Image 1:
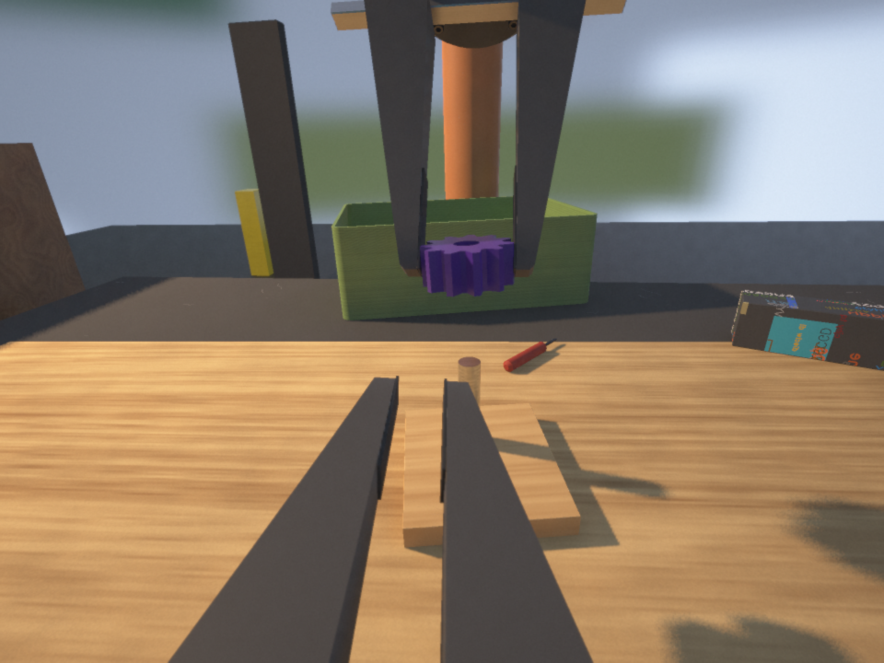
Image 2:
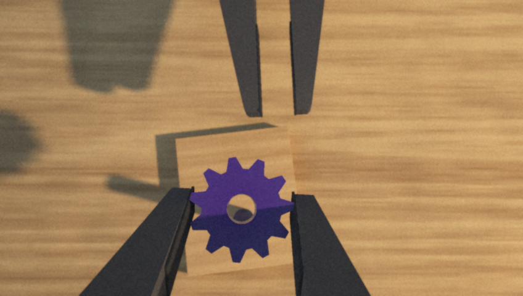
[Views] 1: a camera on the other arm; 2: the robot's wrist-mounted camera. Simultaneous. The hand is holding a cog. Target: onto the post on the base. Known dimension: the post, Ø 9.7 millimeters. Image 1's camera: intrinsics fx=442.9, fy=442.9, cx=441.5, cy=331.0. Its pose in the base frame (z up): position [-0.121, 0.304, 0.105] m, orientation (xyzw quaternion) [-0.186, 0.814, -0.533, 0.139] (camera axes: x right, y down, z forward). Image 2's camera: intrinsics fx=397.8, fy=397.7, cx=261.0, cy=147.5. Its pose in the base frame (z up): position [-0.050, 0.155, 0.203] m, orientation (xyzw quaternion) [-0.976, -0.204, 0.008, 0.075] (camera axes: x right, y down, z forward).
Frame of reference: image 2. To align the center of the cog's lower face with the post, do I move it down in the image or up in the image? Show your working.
Leading end at [241, 207], post at [243, 219]
Gap along the axis ≈ 36.8 mm
Pushed straight on, it lands at [244, 207]
Its miss has a component of 11.4 px up in the image
Scale that way ≈ 2.2 px/mm
Offset = 11.4 / 2.2 = 5.2 mm
Answer: down
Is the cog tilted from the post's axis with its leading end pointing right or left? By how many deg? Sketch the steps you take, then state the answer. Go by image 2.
Leading end at [241, 207]
10 mm back along its center line: [241, 208]
If it were straight, that would be at [240, 207]
The difference has a component of 1.2 px right
At about 2.9 px/mm, that's 1.2 / 2.9 = 0.4 mm
Its back end leans asin(0.4 / 10) = 2° that way, so its leading end points left
Answer: 2 deg left
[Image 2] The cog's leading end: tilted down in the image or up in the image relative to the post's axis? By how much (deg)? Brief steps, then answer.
Leading end at [241, 207]
10 mm back along its center line: [241, 208]
If it were straight, that would be at [240, 207]
The difference has a component of 0.5 px down in the image
At about 2.93 px/mm, that's 0.5 / 2.93 = 0.2 mm
Its back end leans asin(0.2 / 10) = 1° that way, so its leading end points up in the image
Answer: 1 deg up
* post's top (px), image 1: [469, 361]
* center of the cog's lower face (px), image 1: [468, 283]
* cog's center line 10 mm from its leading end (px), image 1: [467, 257]
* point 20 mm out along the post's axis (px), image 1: [469, 318]
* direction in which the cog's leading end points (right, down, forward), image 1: [0.07, 0.93, 0.37]
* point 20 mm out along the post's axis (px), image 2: [242, 220]
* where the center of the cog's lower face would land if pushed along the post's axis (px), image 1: [468, 367]
